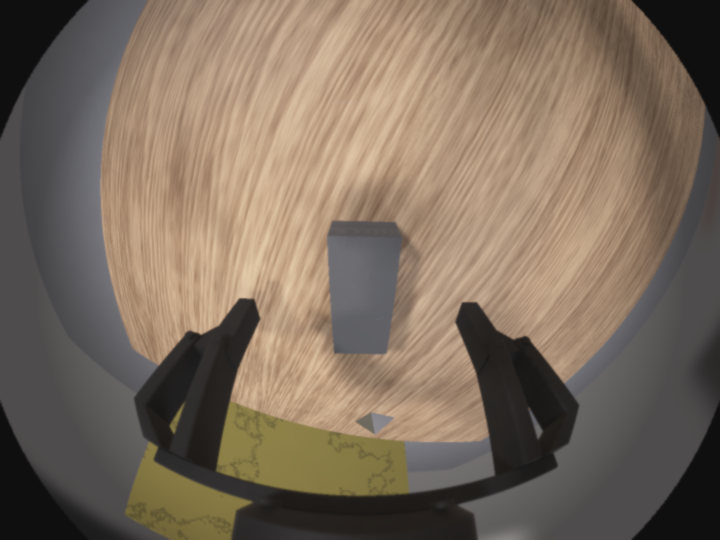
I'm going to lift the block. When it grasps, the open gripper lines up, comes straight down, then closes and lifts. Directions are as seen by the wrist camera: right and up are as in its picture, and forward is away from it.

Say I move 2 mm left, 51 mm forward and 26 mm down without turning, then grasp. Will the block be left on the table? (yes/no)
no

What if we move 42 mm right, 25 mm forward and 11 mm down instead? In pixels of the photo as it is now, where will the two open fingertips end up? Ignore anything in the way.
[343, 322] and [498, 318]

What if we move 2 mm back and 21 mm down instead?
[259, 349] and [456, 352]

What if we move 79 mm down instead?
[273, 436] and [442, 438]

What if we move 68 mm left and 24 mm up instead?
[164, 262] and [320, 263]

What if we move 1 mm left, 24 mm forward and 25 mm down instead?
[274, 343] and [438, 346]

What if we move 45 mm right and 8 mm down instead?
[345, 328] and [524, 321]
